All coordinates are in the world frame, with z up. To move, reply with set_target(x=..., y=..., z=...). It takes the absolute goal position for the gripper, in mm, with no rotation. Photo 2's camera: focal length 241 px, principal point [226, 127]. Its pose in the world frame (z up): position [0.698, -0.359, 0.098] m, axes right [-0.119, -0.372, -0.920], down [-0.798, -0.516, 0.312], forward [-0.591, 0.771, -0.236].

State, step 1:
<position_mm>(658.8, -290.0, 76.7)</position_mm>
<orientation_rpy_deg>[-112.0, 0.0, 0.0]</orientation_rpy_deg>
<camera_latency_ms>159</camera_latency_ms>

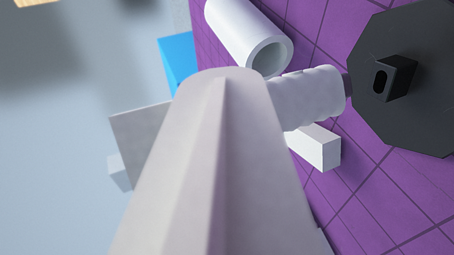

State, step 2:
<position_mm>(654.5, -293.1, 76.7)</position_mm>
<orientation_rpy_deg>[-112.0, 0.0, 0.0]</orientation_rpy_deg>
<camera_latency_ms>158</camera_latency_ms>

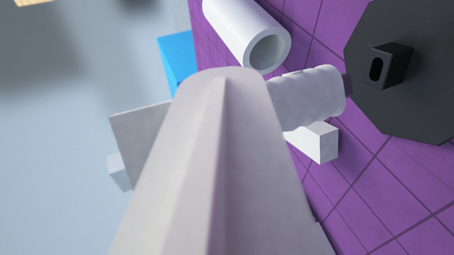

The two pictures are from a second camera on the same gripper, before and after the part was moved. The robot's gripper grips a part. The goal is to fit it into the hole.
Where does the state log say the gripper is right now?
(654.5, -293.1, 76.7)
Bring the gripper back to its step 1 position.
set_target(x=658.8, y=-290.0, z=76.7)
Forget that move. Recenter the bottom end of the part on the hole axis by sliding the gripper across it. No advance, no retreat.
set_target(x=655.7, y=-291.1, z=76.7)
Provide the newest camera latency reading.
158 ms
